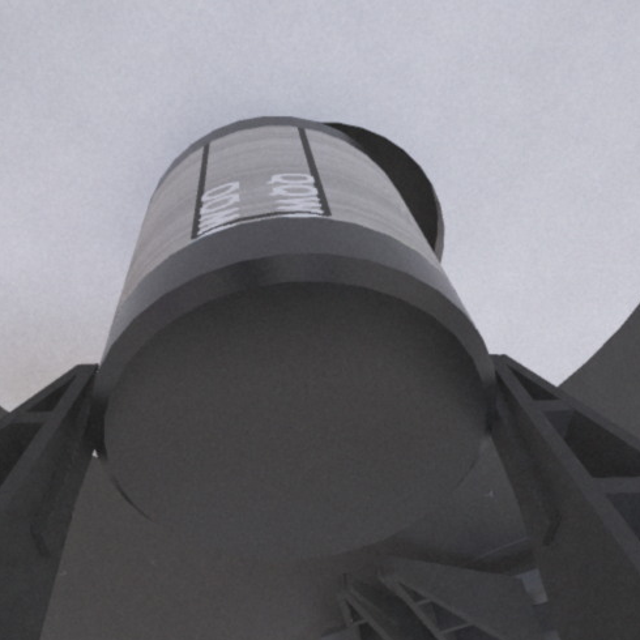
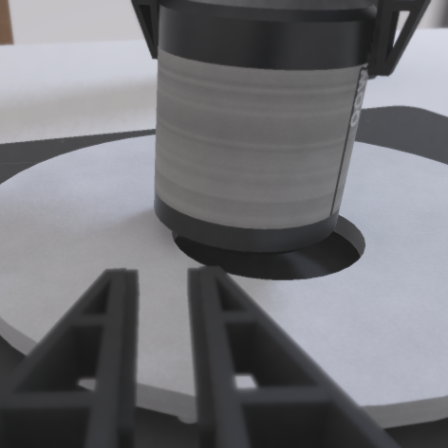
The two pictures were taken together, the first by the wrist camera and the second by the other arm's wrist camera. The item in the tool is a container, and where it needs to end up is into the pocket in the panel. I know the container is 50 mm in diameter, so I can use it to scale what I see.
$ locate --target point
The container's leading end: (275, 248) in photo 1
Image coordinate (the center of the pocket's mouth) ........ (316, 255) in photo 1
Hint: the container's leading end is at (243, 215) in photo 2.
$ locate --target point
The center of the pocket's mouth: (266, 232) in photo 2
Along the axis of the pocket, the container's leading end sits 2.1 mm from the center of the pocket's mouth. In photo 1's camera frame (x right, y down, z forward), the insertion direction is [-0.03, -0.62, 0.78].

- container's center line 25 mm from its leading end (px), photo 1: (283, 317)
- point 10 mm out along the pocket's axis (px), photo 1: (320, 280)
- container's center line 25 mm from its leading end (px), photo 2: (253, 126)
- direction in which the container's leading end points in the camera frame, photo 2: [-0.03, 0.85, 0.53]
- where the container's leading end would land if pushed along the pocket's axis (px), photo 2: (242, 222)
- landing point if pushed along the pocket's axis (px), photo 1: (275, 243)
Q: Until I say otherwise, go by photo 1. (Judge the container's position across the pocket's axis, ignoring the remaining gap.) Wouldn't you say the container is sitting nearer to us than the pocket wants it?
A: Yes
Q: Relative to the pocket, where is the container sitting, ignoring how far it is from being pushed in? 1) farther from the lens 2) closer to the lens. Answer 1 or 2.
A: 2
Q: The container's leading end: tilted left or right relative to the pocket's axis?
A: left
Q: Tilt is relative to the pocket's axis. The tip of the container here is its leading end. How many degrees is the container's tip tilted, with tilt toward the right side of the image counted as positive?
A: -2°
